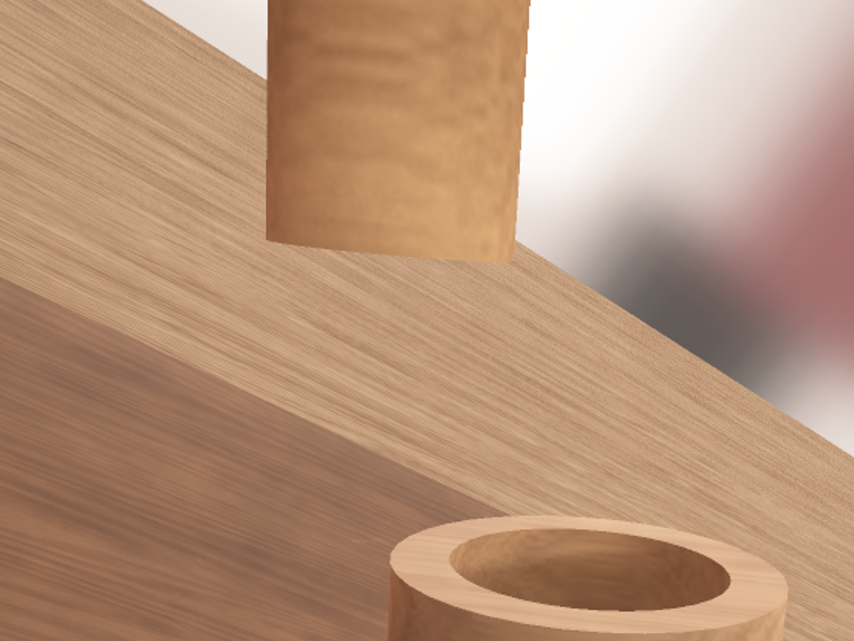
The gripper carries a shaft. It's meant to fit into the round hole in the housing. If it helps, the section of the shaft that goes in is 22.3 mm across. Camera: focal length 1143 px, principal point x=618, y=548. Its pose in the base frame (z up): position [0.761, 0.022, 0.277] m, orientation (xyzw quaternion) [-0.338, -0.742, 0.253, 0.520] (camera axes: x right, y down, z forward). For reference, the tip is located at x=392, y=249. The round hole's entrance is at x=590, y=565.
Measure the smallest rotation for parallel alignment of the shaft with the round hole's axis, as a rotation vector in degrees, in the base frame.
[0, 0, 0]
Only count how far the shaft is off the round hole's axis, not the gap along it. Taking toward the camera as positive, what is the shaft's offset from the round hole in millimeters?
-22 mm
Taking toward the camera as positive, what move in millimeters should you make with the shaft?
22 mm
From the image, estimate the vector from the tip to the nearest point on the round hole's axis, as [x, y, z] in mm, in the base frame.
[14.6, 20.6, 13.5]
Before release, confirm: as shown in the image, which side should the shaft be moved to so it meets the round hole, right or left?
Right
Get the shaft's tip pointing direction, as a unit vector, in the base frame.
[-0.01, 0.54, -0.84]
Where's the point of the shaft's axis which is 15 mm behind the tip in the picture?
x=398, y=75
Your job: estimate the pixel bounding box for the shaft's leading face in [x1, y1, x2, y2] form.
[266, 238, 513, 261]
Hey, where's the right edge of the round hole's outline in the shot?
x=728, y=572
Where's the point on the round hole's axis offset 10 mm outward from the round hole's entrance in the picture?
x=601, y=443
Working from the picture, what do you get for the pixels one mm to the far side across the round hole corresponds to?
3.7
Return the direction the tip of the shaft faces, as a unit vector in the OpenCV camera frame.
[-0.09, 0.96, 0.27]
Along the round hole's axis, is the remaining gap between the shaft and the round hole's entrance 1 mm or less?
no
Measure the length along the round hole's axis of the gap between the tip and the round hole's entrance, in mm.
23 mm
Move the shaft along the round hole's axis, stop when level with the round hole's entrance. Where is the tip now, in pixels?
x=384, y=490
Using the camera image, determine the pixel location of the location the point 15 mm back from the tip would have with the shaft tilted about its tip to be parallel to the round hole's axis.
x=398, y=75
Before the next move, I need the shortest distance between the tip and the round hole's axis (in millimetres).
29 mm
